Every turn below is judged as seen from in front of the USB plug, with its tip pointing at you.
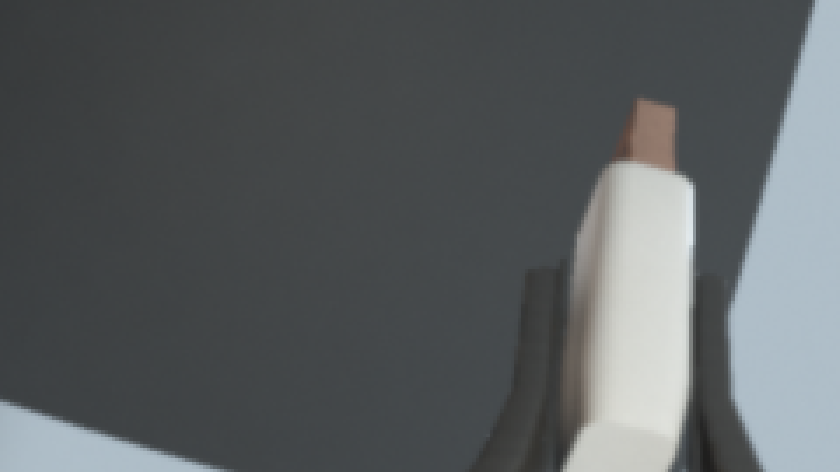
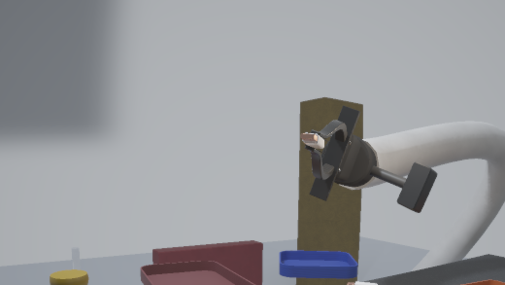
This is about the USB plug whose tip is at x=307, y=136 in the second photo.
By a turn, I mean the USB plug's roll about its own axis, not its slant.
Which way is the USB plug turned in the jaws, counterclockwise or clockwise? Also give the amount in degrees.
Counterclockwise, 15°
